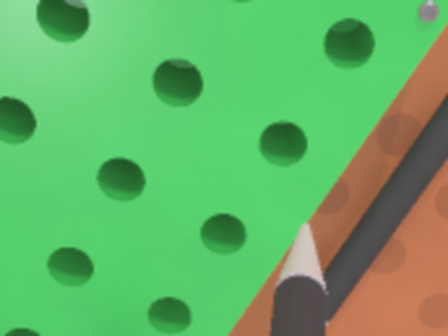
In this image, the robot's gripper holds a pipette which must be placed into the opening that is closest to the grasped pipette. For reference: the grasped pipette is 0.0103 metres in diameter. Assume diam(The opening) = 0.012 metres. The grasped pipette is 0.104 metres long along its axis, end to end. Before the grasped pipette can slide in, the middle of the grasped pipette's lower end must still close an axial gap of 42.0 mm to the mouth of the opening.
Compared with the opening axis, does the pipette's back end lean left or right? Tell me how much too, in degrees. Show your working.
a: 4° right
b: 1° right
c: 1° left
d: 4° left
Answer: Tip at (305, 227)
30 mm back along its center line: (299, 303)
If it were straight, that would be at (310, 301)
The difference has a component of 10.6 px left
At about 5.18 px/mm, that's 10.6 / 5.18 = 2.0 mm
Its back end leans asin(2.0 / 30) = 4° that way, so its tip points right
Answer: d
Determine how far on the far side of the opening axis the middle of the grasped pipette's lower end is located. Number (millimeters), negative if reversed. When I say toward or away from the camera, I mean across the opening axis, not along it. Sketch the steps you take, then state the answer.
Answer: Tip at (305, 227), opening at (283, 144)
Gap along the axis ≈ 42.0 mm
Pushed straight in, it lands at (299, 147)
Its miss has a component of 3.6 px to the far side
Scale that way ≈ 3.78 px/mm
Offset = 3.6 / 3.78 = 1.0 mm
Answer: 1.0
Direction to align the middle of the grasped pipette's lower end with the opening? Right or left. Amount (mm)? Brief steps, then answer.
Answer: Tip at (305, 227), opening at (283, 144)
Gap along the axis ≈ 42.0 mm
Pushed straight in, it lands at (299, 147)
Its miss has a component of 16.1 px right
Scale that way ≈ 4.04 px/mm
Offset = 16.1 / 4.04 = 4.0 mm
Answer: Left, 4.0 mm
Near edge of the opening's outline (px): (281, 121)
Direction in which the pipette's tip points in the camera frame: [0.02, -0.60, 0.80]
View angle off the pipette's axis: 29°
